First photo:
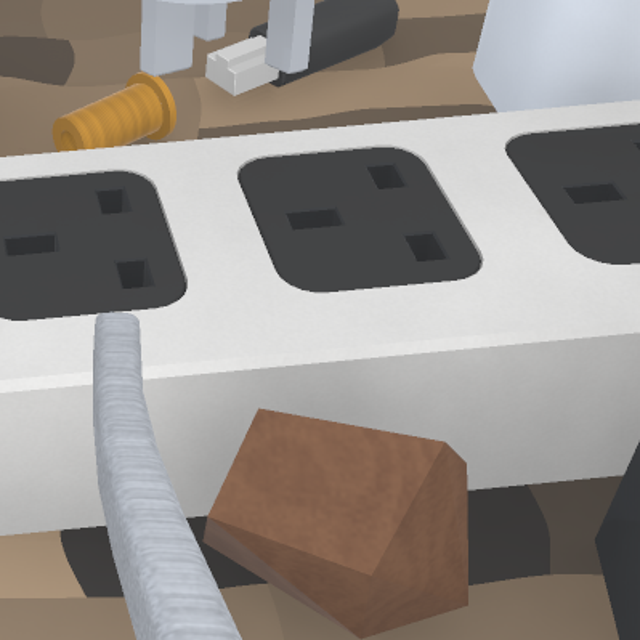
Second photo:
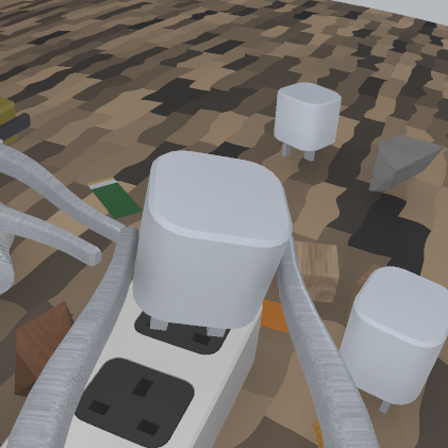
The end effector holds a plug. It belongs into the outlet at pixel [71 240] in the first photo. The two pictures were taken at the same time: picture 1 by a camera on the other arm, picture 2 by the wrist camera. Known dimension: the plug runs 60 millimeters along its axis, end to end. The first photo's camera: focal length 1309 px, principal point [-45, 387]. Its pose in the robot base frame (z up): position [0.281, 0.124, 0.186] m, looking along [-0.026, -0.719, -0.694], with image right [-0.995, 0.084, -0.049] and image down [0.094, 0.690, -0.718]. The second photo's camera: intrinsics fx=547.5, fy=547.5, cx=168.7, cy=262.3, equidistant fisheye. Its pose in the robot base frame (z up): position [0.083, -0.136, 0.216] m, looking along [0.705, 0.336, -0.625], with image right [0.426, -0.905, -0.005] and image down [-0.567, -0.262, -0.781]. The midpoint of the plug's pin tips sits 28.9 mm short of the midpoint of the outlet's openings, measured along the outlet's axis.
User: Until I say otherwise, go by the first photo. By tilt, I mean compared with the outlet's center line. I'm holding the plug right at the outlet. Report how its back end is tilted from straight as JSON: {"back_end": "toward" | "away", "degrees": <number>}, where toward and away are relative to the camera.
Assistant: {"back_end": "away", "degrees": 12}
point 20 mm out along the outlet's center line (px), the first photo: [73, 147]
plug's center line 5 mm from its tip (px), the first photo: [202, 33]
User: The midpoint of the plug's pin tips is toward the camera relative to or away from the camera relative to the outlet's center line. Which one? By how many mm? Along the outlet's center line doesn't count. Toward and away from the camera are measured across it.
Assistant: away, 14.4 mm
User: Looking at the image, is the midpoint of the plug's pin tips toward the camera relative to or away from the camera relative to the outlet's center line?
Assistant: away
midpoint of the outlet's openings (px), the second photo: [187, 317]
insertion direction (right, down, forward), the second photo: [0.01, 0.78, 0.63]
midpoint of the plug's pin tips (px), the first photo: [200, 62]
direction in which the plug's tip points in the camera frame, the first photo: [0.04, 0.84, 0.53]
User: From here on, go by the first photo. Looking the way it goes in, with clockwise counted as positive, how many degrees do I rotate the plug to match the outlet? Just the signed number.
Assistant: +25
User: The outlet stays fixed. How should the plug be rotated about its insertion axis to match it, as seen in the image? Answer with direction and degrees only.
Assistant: clockwise 25 degrees
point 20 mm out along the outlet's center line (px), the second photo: [187, 285]
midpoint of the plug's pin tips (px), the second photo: [186, 310]
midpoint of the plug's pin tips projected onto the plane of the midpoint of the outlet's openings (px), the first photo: [188, 197]
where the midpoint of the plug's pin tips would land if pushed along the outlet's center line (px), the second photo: [185, 359]
